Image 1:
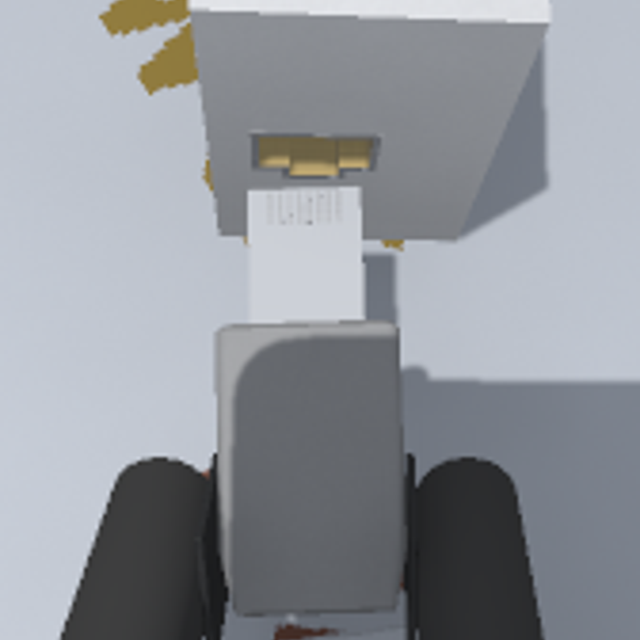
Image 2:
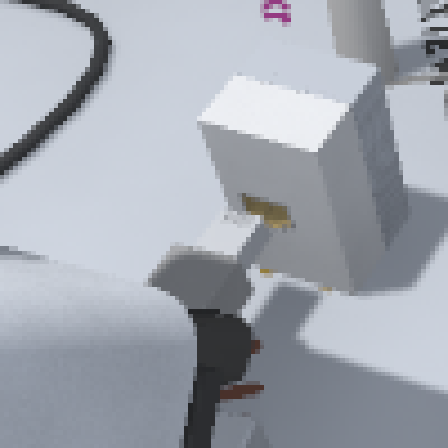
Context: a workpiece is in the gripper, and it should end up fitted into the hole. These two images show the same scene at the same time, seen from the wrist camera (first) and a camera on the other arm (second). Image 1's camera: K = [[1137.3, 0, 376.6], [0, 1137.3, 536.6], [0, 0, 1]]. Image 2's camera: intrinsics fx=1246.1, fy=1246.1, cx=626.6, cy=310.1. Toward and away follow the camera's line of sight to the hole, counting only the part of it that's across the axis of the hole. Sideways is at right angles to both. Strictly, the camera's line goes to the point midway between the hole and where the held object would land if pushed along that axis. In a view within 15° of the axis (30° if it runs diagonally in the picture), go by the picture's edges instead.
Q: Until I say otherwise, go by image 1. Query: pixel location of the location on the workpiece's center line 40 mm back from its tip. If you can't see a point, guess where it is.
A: (316, 577)
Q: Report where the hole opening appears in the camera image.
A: (315, 152)
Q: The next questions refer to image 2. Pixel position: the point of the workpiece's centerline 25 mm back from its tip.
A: (192, 298)
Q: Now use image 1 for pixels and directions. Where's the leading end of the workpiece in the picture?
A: (305, 199)
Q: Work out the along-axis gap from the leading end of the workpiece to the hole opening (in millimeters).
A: 6.1 mm
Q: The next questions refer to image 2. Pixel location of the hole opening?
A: (266, 210)
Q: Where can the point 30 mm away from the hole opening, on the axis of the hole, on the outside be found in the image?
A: (199, 301)
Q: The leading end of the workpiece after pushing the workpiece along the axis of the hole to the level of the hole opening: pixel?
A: (261, 204)
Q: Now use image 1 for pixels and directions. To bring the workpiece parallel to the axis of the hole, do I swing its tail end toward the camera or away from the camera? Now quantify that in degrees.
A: 0 degrees
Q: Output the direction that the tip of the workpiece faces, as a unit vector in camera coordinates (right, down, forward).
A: [-0.03, -0.99, 0.11]
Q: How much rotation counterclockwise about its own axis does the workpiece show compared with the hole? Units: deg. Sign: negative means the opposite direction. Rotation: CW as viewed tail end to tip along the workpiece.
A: 5
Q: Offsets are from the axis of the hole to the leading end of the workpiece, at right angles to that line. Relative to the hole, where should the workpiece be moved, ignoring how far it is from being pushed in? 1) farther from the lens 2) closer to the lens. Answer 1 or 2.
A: 1
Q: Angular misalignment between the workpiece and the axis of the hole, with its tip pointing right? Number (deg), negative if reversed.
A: -1
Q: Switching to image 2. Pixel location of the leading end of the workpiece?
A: (247, 221)
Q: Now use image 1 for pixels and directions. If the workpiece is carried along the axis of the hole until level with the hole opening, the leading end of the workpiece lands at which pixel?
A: (305, 143)
